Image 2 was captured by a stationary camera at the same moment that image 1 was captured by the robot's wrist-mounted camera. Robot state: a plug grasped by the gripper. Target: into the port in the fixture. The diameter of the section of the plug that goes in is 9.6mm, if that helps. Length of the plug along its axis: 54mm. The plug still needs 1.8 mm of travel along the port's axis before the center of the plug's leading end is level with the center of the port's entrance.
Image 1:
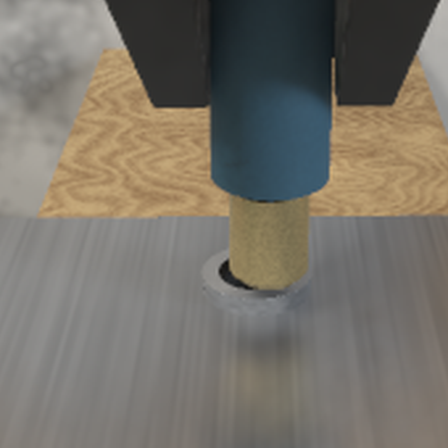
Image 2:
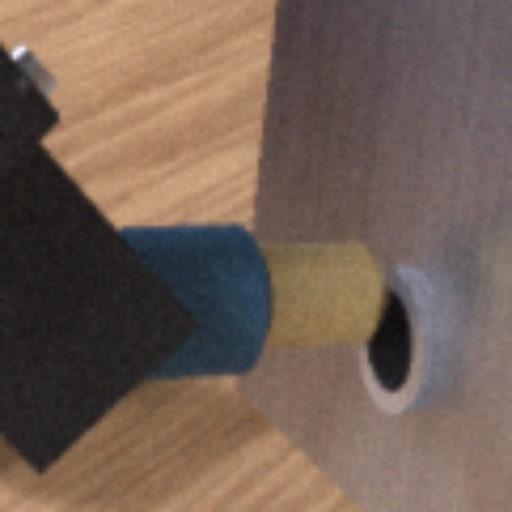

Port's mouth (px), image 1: (257, 271)
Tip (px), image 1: (268, 276)
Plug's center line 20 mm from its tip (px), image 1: (270, 127)
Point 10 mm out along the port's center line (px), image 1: (256, 200)
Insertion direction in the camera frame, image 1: [0.01, 0.92, 0.40]
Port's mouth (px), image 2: (389, 340)
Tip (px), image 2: (371, 291)
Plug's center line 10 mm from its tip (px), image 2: (276, 296)
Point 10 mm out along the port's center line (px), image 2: (295, 348)
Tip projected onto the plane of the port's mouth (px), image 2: (388, 290)
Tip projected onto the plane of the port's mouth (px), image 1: (268, 288)

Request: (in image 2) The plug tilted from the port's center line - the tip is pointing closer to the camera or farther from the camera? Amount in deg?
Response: 0.4° closer

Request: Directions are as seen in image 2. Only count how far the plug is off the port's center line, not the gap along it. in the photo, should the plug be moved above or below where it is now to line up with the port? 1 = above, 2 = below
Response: 2
